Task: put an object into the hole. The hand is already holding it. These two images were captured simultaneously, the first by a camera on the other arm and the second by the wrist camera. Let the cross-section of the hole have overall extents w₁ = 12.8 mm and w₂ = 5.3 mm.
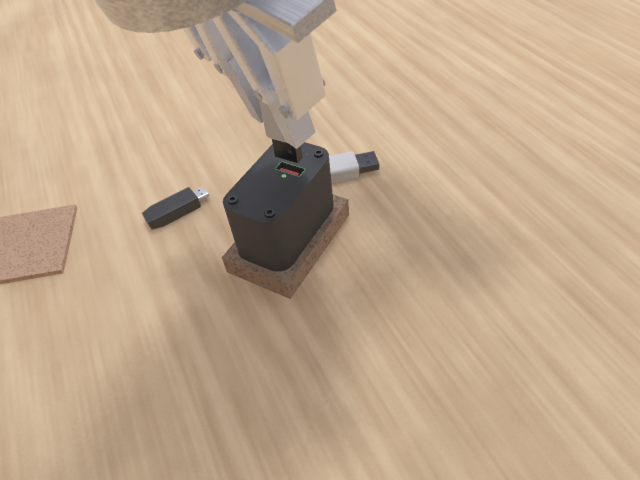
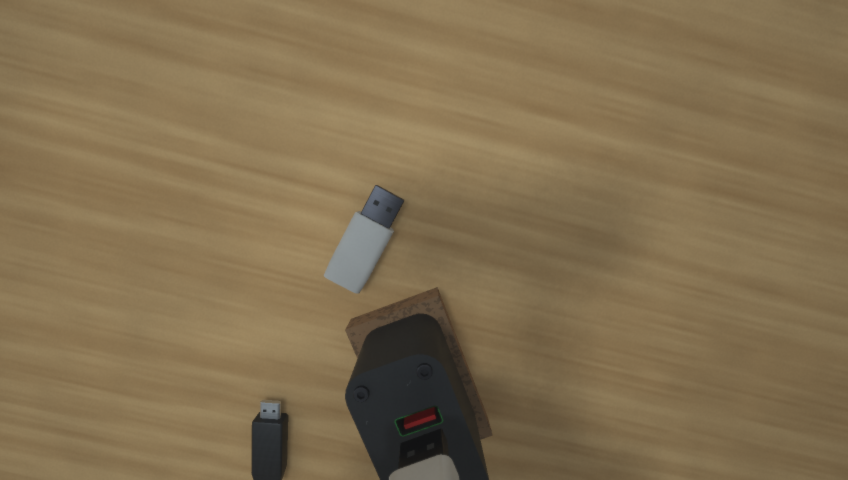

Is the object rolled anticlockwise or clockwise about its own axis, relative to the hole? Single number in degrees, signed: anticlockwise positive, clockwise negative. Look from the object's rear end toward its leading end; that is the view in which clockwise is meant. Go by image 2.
1
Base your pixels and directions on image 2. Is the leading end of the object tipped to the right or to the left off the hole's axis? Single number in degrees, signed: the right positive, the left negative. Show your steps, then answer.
Leading end at (423, 442)
10 mm back along its center line: (423, 470)
If it were straight, that would be at (423, 470)
The difference has a component of 0.0 px to the left
At about 4.14 px/mm, that's 0.0 / 4.14 = 0.0 mm
Its rear end leans asin(0.0 / 10) = 0° that way
Answer: 0
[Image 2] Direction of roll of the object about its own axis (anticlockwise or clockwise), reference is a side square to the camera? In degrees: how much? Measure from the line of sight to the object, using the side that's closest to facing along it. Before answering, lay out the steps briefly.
Across its leading end, its midline runs from (403, 449) to (444, 434)
Square to the camera, that would run from (401, 442) to (446, 442)
So it's rolled about 22° anticlockwise
Answer: Anticlockwise, 22°
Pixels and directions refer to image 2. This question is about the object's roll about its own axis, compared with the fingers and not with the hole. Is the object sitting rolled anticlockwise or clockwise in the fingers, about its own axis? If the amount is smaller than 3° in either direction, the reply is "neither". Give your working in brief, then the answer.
Across its leading end, its midline runs from (403, 449) to (444, 434)
Square in the fingers, that would run from (401, 442) to (446, 442)
So it's rolled about 22° anticlockwise
Answer: Anticlockwise
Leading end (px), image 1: (288, 157)
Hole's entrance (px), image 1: (290, 169)
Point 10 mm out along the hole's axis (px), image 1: (287, 151)
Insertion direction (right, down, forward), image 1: [0.09, 0.66, 0.75]
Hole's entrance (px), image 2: (418, 421)
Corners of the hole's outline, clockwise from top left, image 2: (394, 420), (436, 405), (442, 421), (401, 435)
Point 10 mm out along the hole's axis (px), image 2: (418, 445)
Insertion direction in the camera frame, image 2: [0.00, -0.15, 0.99]
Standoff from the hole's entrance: 8.1 mm
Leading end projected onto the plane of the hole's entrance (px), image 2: (423, 422)
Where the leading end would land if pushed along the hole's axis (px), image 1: (291, 171)
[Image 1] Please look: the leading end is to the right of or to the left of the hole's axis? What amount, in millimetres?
Right, 0.3 mm
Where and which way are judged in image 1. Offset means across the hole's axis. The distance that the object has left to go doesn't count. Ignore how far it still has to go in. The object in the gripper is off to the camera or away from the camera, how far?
To the camera, 1.6 mm.
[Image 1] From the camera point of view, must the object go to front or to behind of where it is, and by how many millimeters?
To behind, 1.6 mm
